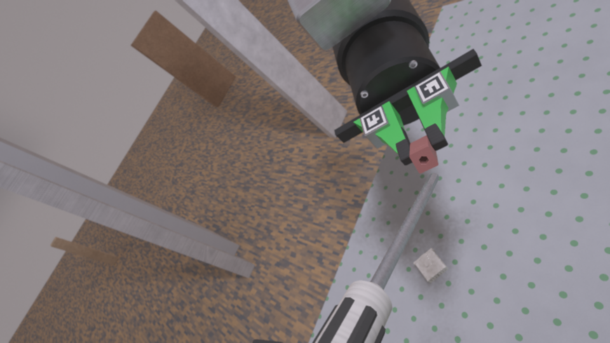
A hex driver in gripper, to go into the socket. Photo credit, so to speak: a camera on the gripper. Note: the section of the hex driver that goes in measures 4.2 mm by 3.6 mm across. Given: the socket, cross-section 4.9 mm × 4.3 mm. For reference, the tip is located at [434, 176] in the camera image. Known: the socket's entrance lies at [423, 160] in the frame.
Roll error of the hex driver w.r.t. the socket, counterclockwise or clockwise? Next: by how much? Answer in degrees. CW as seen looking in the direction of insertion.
Hard to tell from this view: somewhere between 19° clockwise and 12° counterclockwise. A closer look or another angle would help.

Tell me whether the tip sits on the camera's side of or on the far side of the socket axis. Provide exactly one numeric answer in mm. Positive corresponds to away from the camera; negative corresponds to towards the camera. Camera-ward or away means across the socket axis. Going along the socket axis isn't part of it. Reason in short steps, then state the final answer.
Tip at [434, 176], socket at [423, 160]
Gap along the axis ≈ 34.1 mm
Pushed straight in, it lands at [431, 153]
Its miss has a component of 6.6 px towards the camera
Scale that way ≈ 1.82 px/mm
Offset = 6.6 / 1.82 = 3.6 mm
Answer: -3.6

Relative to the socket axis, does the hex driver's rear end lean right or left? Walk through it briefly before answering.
Tip at [434, 176]
50 mm back along its center line: [397, 246]
If it were straight, that would be at [442, 236]
The difference has a component of 46.6 px left
At about 3.39 px/mm, that's 46.6 / 3.39 = 13.7 mm
Its rear end leans asin(13.7 / 50) = 16° that way, so its tip points right
Answer: left

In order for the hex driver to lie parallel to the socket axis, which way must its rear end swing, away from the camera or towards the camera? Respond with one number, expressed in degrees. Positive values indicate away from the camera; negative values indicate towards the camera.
-5

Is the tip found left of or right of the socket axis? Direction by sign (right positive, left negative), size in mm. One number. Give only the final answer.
4.0

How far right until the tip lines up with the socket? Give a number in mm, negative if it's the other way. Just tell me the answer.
-4.0
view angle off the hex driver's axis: 30°
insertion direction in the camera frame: [0.29, -0.32, 0.90]
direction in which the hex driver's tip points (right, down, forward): [0.52, -0.42, 0.75]
